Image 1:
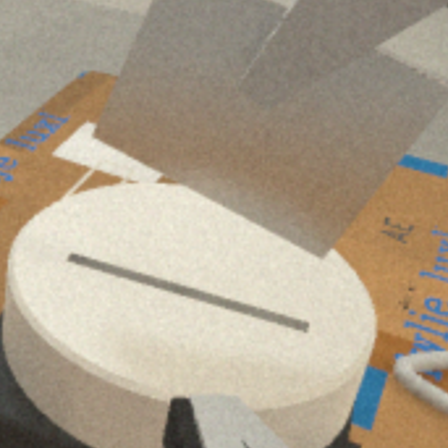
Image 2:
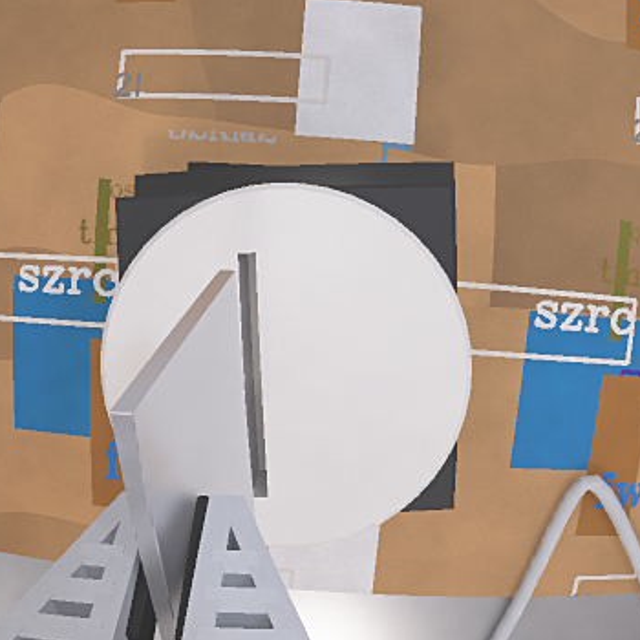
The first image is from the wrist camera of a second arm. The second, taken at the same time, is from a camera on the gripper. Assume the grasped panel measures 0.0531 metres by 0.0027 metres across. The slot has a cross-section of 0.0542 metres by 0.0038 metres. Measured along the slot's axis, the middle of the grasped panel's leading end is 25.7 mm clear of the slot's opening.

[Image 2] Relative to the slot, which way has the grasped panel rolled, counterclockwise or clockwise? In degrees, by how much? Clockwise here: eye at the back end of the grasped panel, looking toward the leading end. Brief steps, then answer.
Across its leading end, its midline runs from (231, 411) to (246, 412)
Matched to the slot, that would run from (231, 412) to (246, 412)
So it's rolled about 2° clockwise
Answer: 2° clockwise

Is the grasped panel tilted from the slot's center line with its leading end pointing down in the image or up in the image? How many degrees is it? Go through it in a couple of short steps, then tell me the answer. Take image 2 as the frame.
Leading end at (239, 412)
30 mm back along its center line: (192, 518)
If it were straight, that would be at (211, 468)
The difference has a component of 54.3 px down in the image
At about 6.7 px/mm, that's 54.3 / 6.7 = 8.1 mm
Its back end leans asin(8.1 / 30) = 16° that way, so its leading end points up in the image
Answer: 16° up
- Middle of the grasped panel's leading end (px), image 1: (205, 193)
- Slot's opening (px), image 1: (182, 290)
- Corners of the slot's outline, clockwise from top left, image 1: (71, 252), (309, 322), (307, 332), (65, 260)
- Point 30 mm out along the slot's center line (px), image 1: (206, 175)
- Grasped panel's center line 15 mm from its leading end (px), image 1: (236, 141)
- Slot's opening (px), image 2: (252, 379)
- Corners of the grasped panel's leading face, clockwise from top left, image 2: (219, 269), (235, 269), (256, 527), (243, 526)
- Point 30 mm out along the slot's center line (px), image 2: (234, 416)
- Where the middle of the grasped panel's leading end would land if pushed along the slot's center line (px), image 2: (254, 381)
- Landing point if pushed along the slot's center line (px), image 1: (185, 290)
